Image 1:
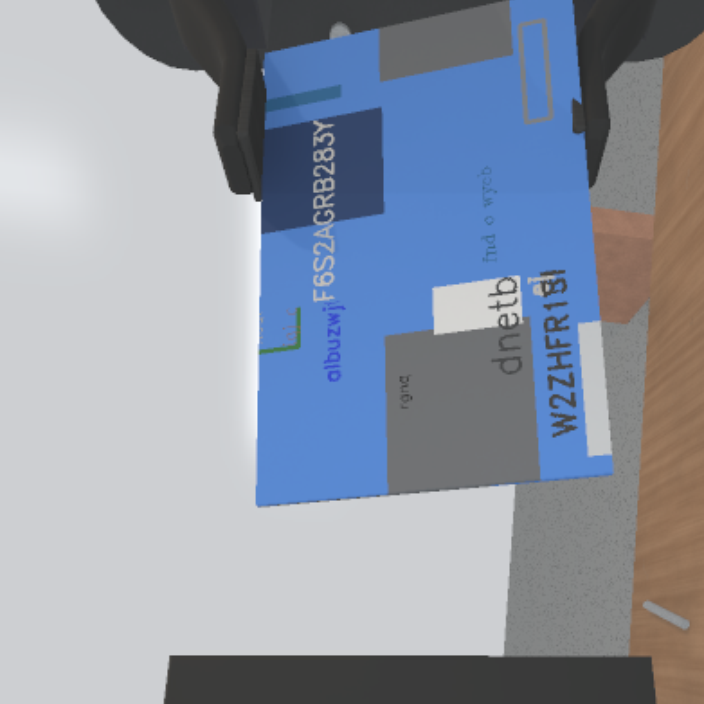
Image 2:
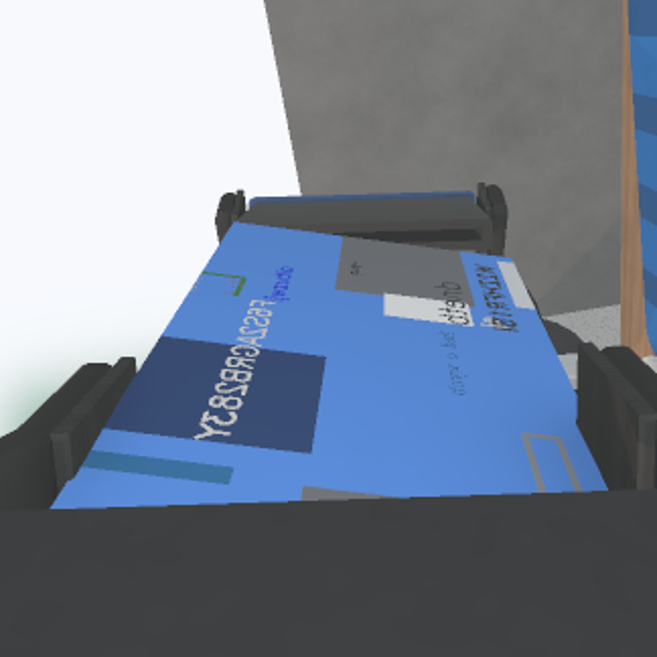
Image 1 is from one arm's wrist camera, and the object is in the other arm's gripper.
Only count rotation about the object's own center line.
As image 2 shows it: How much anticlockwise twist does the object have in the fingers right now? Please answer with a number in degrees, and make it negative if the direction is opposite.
-9
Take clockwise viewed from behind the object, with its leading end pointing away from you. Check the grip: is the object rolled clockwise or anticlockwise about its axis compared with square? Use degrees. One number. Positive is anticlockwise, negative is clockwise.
-9
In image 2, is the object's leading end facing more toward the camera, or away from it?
Away
